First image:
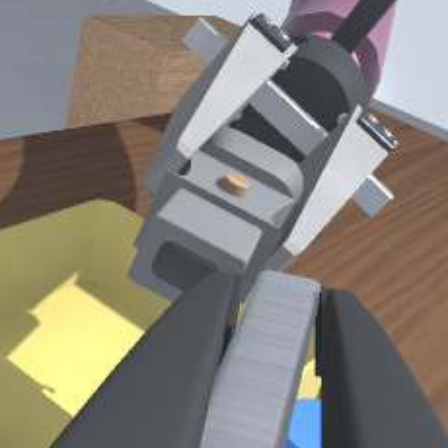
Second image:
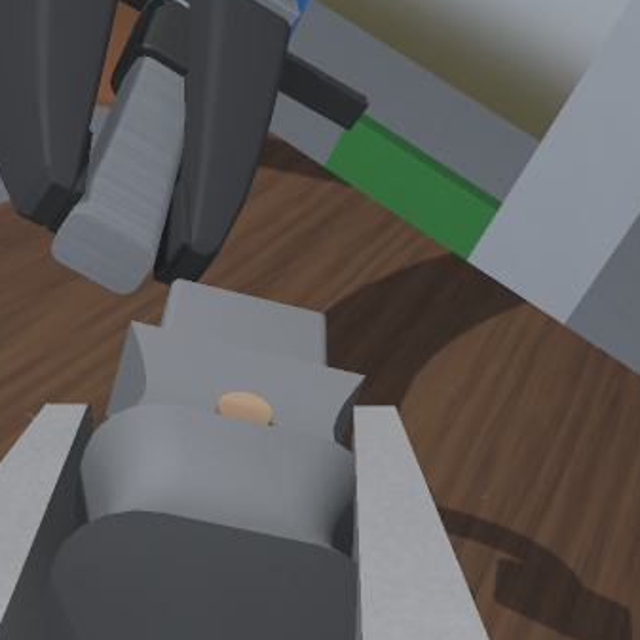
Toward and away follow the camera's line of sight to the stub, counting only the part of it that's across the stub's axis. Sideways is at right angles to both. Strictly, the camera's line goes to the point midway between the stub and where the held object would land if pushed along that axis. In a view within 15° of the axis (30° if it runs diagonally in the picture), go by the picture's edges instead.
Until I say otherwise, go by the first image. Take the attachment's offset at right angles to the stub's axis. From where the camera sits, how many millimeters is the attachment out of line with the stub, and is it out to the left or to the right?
22.4 mm, to the left

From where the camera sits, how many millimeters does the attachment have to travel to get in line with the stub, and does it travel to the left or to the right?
22.4 mm, to the right
